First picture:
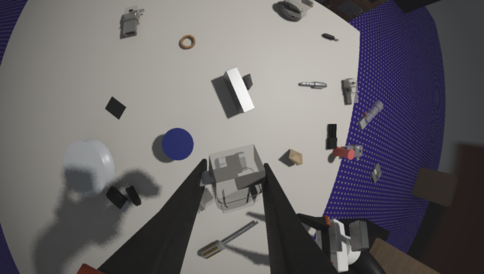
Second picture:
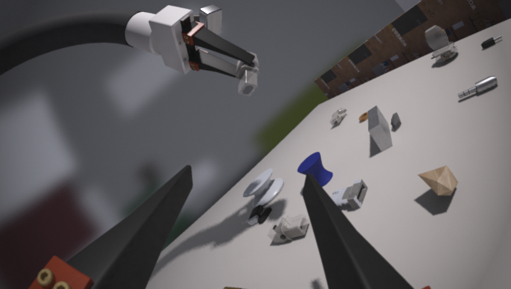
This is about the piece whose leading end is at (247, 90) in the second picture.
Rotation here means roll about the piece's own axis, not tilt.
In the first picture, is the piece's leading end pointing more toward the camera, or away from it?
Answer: Away
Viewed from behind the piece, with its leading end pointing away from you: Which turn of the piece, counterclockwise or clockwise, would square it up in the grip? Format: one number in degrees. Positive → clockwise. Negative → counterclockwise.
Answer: 20
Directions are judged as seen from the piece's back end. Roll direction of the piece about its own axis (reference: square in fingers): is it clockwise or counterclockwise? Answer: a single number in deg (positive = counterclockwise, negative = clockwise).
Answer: 20
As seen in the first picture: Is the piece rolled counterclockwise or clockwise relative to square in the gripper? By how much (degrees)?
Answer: Counterclockwise, 20°
